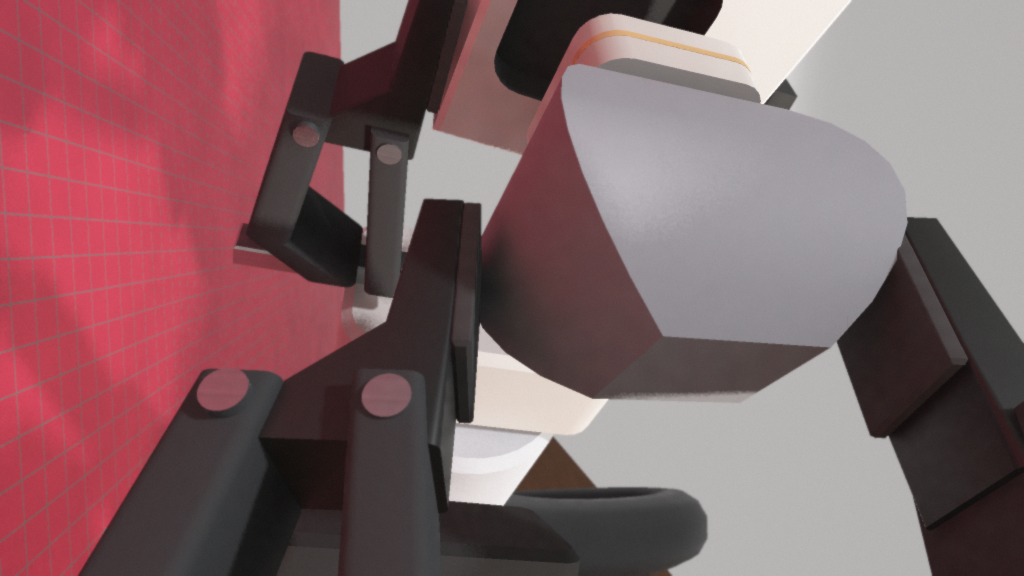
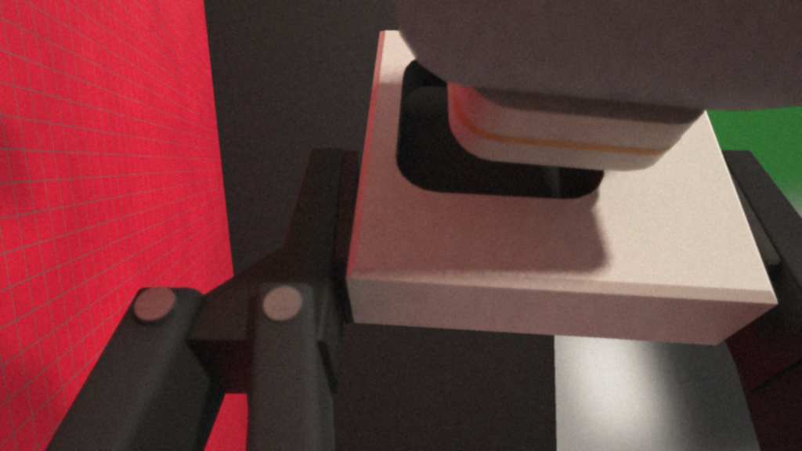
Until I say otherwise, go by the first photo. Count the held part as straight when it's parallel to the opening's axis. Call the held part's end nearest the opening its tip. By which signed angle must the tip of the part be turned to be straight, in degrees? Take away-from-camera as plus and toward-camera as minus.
+7°

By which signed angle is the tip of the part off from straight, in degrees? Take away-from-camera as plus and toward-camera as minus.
-7°

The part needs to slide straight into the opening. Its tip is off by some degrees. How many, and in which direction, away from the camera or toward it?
7 degrees, toward the camera.

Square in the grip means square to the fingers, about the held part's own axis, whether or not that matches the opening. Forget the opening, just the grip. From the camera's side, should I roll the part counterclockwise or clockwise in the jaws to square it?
counterclockwise

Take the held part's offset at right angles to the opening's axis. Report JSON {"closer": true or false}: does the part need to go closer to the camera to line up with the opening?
{"closer": true}

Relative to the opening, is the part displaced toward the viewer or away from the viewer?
Away from the viewer

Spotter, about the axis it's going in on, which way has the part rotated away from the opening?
Counterclockwise

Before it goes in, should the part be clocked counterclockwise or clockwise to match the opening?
clockwise

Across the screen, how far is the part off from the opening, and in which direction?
2 mm to the right

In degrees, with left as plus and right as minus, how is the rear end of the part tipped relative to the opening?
-3°
